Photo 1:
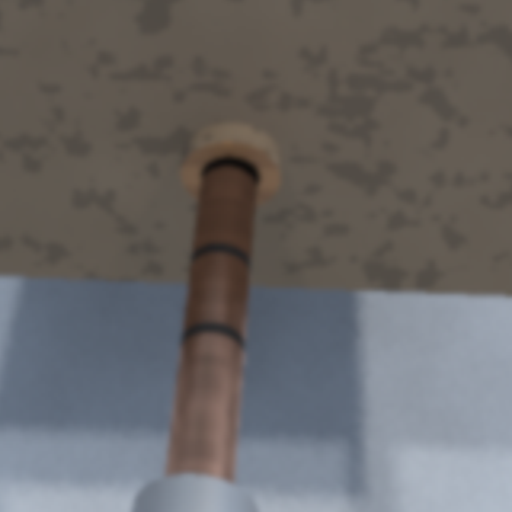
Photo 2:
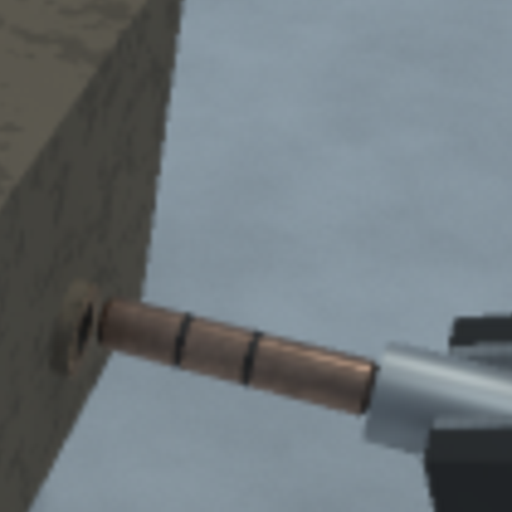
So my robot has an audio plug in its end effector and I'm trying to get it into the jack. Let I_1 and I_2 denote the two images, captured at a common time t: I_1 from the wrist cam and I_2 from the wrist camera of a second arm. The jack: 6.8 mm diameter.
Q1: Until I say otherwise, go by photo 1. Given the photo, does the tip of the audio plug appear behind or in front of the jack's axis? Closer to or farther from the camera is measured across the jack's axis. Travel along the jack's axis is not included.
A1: in front

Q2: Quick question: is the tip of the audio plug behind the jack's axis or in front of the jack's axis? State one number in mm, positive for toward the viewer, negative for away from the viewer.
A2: 2

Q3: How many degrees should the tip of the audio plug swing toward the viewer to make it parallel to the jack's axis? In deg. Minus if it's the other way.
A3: 0

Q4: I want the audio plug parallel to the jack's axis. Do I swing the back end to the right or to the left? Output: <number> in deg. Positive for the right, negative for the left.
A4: 1

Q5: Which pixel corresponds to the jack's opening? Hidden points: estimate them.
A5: (230, 176)

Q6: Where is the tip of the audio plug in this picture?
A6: (229, 180)

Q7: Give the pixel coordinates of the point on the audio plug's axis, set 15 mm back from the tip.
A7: (214, 326)

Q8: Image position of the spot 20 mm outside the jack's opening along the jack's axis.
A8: (215, 375)

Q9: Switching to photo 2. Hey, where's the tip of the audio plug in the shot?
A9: (102, 320)

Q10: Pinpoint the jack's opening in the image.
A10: (84, 331)

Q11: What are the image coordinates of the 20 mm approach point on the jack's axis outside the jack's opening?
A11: (260, 376)

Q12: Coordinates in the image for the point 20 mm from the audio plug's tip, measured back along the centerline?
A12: (280, 366)

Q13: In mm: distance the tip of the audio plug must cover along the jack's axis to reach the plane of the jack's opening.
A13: 2 mm

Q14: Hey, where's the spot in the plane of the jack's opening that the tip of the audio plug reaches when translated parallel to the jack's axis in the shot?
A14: (85, 316)

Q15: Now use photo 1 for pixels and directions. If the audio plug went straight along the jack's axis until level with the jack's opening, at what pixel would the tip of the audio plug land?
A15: (230, 163)

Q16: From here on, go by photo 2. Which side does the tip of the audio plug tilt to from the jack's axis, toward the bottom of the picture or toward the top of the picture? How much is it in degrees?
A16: 0 deg
